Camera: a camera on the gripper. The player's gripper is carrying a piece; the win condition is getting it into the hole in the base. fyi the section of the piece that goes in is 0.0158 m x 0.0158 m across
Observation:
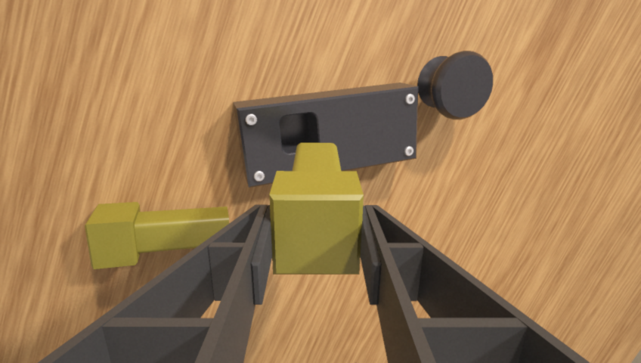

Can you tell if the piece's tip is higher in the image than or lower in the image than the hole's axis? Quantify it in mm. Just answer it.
4 mm lower
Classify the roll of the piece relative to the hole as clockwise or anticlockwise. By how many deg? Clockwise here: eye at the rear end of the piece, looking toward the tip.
5° clockwise
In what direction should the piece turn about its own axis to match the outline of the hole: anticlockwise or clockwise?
Anticlockwise
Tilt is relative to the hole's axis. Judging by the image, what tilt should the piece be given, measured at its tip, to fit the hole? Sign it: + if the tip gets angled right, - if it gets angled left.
-16°
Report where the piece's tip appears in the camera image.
(316, 162)
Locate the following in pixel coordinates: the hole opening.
(299, 133)
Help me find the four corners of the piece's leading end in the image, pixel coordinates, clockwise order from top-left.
(296, 142), (337, 143), (336, 181), (296, 181)
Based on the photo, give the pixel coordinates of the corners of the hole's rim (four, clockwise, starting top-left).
(278, 117), (316, 112), (319, 149), (282, 154)
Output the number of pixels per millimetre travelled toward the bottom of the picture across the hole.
2.1
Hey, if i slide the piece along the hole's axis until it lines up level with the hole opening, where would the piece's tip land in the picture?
(297, 142)
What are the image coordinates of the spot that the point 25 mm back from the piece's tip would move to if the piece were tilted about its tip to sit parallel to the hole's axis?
(337, 184)
